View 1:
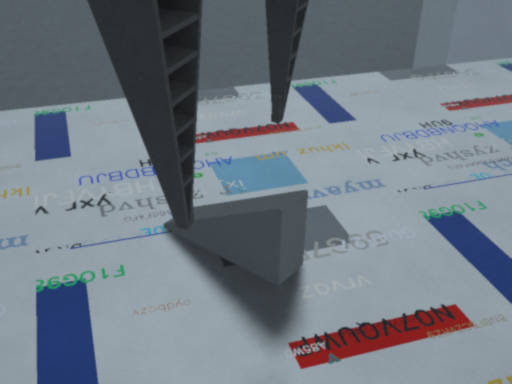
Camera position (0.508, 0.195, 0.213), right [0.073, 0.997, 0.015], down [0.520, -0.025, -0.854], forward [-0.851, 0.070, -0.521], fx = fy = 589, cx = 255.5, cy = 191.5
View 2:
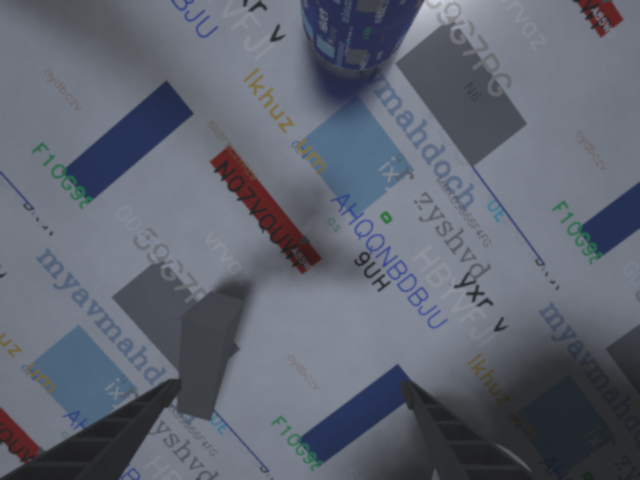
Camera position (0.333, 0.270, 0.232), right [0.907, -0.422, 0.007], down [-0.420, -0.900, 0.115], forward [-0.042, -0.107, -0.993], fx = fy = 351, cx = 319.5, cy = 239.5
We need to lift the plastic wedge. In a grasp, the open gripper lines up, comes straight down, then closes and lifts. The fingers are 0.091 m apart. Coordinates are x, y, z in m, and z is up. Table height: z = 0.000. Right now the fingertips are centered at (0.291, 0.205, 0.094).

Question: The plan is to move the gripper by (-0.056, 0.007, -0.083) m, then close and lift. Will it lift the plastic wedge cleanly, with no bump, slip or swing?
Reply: Yes.

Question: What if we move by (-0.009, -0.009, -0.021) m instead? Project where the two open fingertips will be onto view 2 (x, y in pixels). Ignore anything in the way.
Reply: (189, 386) and (379, 387)

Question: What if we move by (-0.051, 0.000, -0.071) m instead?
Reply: (152, 357) and (299, 358)
